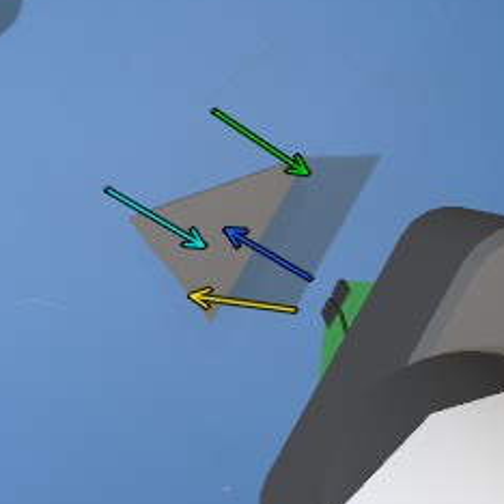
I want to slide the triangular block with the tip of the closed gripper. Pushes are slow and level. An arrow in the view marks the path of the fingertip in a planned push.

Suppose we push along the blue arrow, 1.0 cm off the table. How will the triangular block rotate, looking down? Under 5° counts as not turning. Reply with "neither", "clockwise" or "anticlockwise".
neither
